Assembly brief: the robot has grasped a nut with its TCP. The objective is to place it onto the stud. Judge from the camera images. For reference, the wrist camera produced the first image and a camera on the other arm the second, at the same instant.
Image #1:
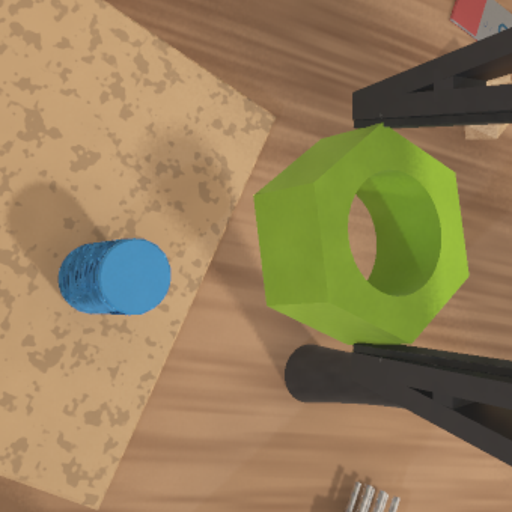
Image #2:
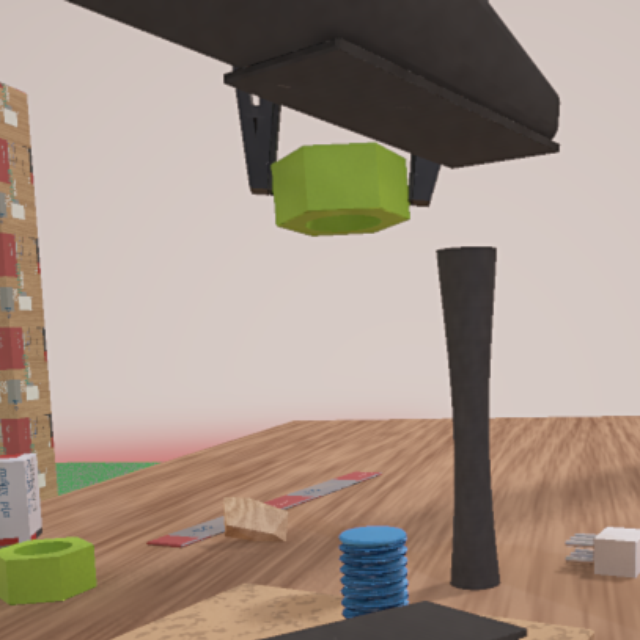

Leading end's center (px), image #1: [332, 241]
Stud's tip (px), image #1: [136, 276]
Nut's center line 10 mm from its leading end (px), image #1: [378, 234]
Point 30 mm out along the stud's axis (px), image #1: [204, 273]
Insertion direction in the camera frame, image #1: [-0.62, 0.10, 0.78]
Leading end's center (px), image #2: [343, 223]
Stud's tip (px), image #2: [372, 533]
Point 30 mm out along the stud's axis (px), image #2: [367, 402]
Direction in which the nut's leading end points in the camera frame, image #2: [0.07, 1.00, 0.02]
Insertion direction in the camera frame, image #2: [0.03, 0.99, 0.10]
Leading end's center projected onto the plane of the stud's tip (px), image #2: [356, 533]
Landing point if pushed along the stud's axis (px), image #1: [138, 257]
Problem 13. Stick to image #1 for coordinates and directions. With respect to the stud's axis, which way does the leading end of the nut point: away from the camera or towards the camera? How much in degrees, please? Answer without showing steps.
5° towards
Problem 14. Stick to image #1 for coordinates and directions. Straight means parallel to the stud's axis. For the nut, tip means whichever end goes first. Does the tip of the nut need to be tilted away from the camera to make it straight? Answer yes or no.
yes
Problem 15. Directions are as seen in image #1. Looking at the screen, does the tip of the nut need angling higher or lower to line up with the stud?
Higher
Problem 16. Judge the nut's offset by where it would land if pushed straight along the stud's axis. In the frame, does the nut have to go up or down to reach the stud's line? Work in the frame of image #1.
It has to go down in the frame.
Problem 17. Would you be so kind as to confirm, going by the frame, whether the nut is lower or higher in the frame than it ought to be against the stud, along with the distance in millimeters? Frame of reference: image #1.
Higher, 4 mm
